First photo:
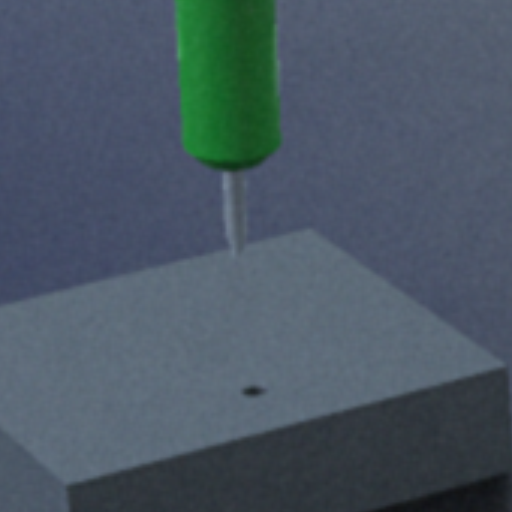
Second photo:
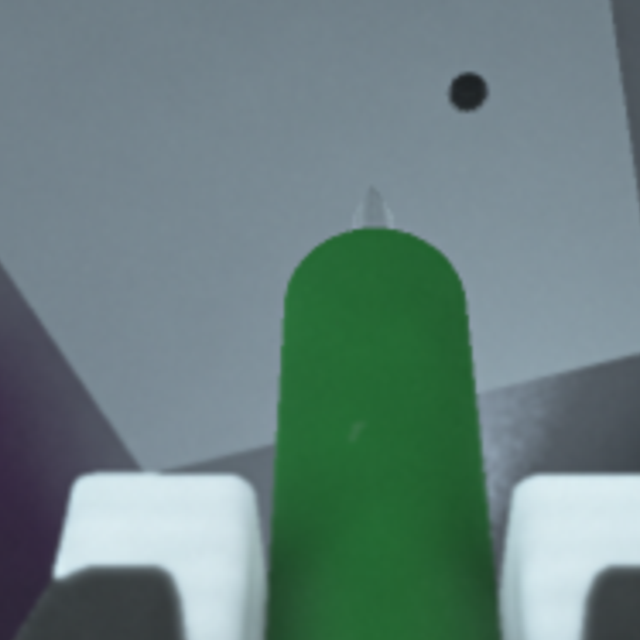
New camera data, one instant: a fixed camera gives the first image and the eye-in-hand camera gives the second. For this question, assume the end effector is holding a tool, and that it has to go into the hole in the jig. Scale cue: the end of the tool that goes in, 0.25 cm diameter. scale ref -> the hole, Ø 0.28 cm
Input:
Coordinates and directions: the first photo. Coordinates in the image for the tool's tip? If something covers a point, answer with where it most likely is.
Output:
[237, 262]
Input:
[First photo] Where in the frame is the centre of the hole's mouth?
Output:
[254, 390]
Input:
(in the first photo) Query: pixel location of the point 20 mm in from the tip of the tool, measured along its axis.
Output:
[230, 99]
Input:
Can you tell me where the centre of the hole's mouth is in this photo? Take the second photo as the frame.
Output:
[468, 92]
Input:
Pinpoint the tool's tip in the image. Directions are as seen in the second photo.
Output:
[372, 188]
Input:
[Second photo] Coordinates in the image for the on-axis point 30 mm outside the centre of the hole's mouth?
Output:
[488, 350]
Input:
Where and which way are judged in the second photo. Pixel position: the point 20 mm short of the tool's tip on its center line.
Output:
[376, 367]
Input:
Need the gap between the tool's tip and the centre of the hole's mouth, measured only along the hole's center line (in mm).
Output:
13.2
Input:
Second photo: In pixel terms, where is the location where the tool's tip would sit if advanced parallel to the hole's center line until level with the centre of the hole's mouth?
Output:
[373, 89]
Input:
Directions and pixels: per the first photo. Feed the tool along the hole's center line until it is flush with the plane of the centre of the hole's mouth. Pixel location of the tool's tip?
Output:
[248, 366]
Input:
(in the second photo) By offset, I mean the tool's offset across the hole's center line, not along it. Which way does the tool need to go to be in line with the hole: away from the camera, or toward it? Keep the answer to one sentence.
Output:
It needs to go away from the camera.
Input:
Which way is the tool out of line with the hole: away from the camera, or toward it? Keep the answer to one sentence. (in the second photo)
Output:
It is out of line toward the camera.
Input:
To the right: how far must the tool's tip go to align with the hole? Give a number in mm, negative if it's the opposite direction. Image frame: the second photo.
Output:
7.1
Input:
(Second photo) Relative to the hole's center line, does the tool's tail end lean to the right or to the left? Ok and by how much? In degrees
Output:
1° right
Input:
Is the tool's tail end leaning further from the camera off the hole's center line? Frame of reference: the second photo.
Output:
no
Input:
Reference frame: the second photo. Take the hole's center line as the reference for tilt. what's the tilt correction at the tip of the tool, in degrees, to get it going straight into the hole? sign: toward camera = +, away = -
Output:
+3°
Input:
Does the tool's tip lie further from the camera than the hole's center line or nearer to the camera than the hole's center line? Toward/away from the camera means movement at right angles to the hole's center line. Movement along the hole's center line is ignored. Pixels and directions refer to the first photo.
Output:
further
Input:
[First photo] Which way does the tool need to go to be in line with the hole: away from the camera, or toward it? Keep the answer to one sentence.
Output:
It needs to go toward the camera.
